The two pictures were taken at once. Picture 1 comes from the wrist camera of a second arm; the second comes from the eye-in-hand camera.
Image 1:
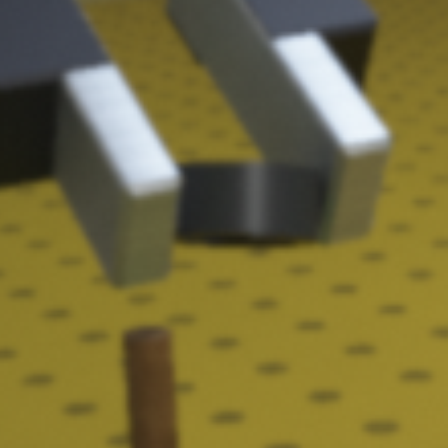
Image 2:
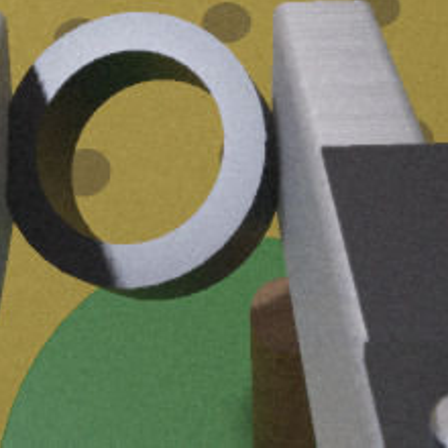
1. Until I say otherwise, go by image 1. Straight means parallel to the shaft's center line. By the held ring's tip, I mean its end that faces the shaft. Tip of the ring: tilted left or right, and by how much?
Left by 4.2°
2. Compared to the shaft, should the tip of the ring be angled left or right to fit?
Right.
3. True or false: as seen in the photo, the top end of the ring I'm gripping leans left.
False
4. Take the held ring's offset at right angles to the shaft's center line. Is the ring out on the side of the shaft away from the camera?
No
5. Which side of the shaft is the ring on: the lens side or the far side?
the lens side
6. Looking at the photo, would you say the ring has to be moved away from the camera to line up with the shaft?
Yes
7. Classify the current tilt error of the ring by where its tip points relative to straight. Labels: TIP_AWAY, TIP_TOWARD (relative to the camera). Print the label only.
TIP_TOWARD
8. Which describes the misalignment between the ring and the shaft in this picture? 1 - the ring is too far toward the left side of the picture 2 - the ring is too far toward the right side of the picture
2
